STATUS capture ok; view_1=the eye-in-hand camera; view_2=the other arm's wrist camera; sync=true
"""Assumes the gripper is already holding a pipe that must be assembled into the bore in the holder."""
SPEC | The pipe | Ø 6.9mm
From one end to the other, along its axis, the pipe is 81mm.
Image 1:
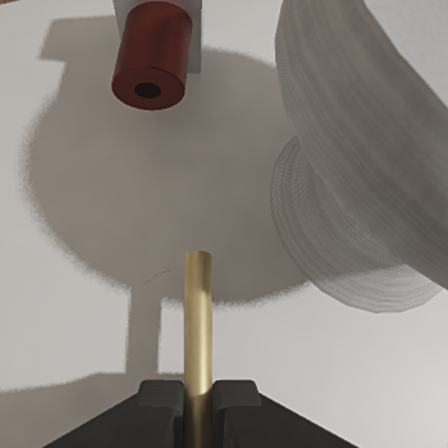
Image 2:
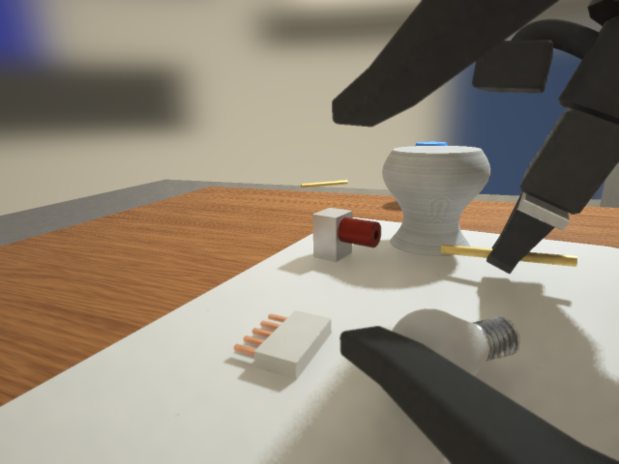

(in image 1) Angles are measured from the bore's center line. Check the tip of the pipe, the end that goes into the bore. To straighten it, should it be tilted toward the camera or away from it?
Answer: Toward the camera
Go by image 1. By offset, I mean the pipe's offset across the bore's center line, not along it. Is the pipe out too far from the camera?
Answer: Yes
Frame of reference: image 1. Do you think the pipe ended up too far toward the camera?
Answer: No
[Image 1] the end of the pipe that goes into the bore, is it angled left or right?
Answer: left
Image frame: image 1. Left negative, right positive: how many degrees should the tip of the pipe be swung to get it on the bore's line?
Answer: 3.9°
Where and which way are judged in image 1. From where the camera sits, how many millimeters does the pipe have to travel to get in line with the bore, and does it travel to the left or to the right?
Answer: 17.6 mm, to the left
